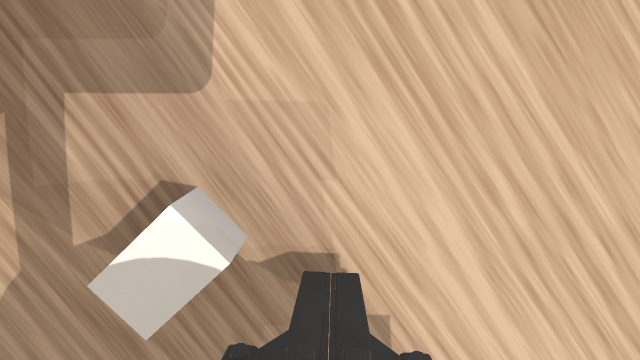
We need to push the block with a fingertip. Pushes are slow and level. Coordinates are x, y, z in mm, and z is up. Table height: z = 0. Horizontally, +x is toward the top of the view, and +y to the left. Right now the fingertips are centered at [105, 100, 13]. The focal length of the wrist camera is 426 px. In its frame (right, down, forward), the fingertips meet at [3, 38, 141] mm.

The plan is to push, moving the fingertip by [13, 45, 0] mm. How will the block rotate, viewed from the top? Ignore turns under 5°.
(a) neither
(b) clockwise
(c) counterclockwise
c

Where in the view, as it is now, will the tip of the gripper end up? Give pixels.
[192, 255]
